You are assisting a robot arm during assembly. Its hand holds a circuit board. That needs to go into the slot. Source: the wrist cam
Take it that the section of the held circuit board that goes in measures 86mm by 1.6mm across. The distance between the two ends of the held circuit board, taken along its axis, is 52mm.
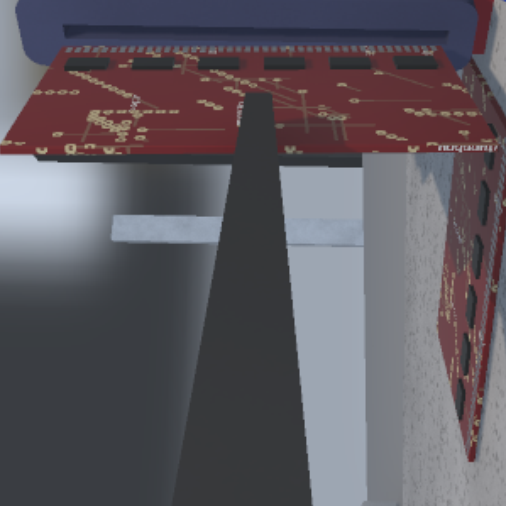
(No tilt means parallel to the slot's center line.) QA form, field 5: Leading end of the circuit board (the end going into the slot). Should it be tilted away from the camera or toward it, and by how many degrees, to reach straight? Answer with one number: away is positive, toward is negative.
-14°
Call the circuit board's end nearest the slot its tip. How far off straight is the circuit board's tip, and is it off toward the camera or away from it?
14°, away from the camera
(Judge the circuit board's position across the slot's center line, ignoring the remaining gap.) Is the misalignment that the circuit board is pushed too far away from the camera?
Yes
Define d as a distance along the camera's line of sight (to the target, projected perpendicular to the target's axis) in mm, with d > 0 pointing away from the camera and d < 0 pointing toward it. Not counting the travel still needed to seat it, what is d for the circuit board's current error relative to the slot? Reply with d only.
2.0
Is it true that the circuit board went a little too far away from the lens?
Yes
